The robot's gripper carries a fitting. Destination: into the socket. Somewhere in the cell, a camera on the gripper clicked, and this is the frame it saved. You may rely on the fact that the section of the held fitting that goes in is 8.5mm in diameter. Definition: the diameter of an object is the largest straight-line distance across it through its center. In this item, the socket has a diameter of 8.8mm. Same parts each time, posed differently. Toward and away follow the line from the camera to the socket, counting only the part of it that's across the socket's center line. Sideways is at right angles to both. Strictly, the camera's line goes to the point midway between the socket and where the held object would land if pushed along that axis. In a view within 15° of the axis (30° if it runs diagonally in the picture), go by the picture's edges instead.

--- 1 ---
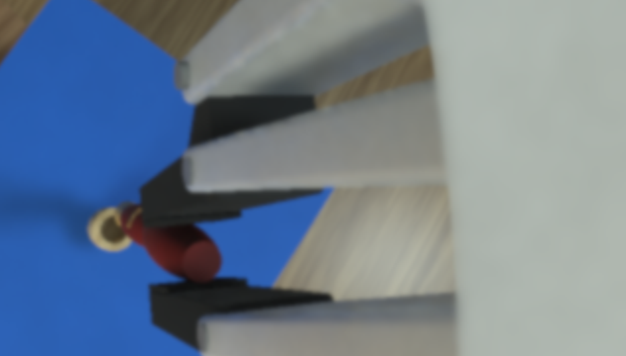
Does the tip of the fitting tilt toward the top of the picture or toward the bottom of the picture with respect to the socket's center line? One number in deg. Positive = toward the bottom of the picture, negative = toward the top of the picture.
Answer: -6

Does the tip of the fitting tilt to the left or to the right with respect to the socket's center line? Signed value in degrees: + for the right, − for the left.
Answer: 0

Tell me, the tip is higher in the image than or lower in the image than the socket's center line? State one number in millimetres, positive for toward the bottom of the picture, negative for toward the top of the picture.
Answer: -5.0

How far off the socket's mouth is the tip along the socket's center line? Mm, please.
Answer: Can't tell exactly from nearly end-on: about 0 to 20 mm. A side view would help.

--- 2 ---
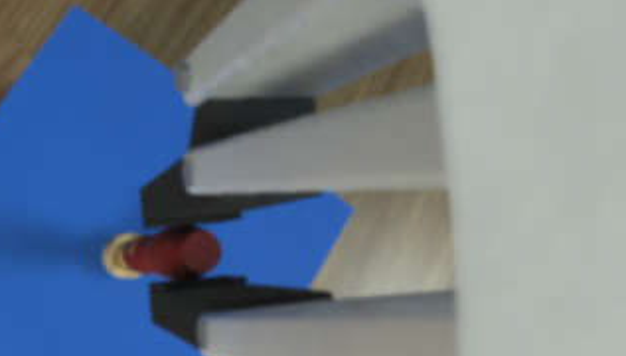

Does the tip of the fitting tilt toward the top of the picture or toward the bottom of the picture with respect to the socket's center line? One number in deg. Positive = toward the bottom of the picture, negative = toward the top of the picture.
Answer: 0

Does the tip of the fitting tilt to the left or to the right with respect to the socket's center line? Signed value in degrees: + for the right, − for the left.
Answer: 0

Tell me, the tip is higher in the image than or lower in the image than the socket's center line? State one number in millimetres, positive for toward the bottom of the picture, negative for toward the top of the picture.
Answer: 0.0

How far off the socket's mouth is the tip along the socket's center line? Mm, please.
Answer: Can't tell exactly from nearly end-on: about 0 to 10 mm. A side view would help.

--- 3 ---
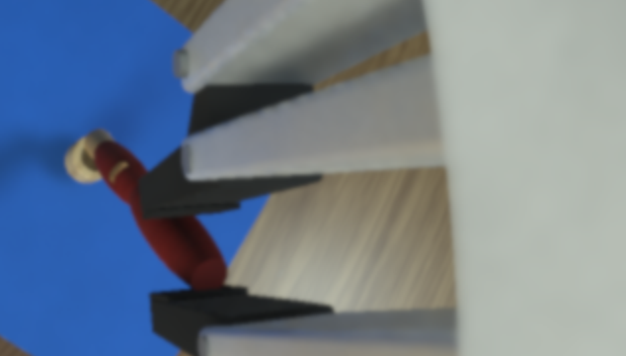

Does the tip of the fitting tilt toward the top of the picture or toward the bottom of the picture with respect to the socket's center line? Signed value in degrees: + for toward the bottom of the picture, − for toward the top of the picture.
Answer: -28

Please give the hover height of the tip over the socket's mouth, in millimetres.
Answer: 8.8 mm

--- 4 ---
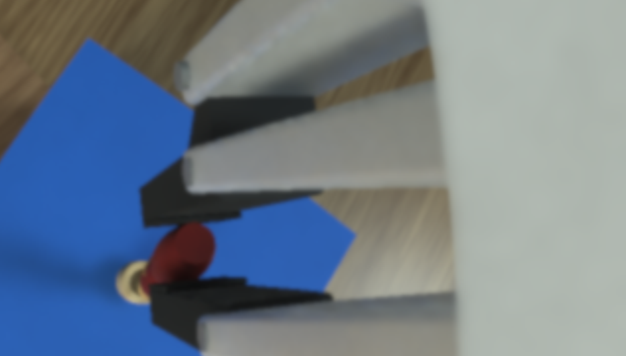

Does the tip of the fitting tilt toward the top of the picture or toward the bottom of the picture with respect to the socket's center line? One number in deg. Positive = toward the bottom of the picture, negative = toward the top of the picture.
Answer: 9

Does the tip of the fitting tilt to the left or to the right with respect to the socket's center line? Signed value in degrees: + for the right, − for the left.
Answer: 6

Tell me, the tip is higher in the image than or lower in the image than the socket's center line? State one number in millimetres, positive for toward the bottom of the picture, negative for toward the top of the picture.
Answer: 1.5

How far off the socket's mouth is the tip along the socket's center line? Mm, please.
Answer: Can't tell exactly from nearly end-on: about 0 to 21 mm. A side view would help.

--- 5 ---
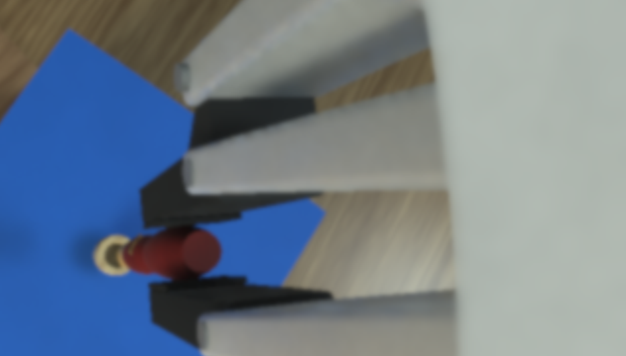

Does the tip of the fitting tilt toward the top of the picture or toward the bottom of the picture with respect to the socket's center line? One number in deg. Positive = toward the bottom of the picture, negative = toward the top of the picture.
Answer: 1

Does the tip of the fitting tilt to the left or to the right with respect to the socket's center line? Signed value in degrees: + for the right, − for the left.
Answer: -2

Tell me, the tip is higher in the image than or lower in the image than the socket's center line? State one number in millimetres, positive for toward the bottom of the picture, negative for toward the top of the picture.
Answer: 0.1

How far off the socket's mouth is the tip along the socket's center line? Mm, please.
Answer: Can't tell exactly from nearly end-on: about 14 to 39 mm. A side view would help.

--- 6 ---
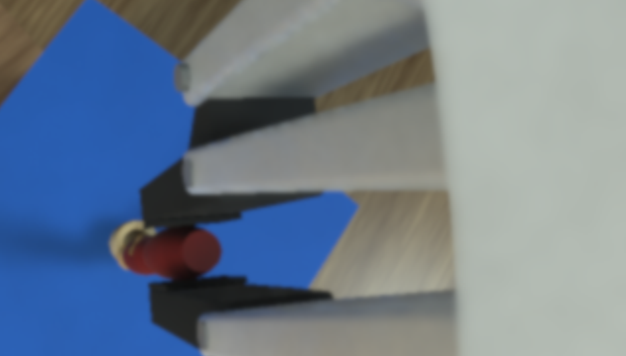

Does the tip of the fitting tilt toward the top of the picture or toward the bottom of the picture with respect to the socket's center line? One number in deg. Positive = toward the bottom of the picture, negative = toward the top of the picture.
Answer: 0

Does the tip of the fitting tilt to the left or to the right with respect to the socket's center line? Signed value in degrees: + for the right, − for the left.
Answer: 0

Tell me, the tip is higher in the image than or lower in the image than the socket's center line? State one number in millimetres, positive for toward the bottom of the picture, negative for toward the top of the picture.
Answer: 4.6

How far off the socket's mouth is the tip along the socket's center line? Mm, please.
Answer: Can't tell exactly from nearly end-on: about 0 to 12 mm. A side view would help.
